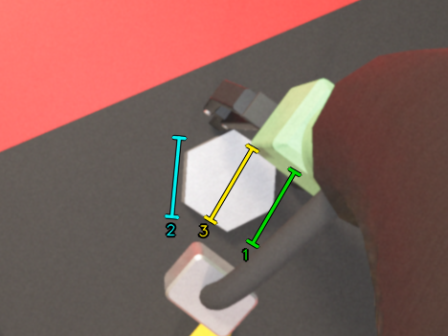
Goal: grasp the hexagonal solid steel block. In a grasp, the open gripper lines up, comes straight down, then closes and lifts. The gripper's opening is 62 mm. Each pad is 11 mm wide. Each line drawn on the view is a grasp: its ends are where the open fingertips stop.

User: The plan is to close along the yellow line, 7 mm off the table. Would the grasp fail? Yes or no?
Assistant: Yes
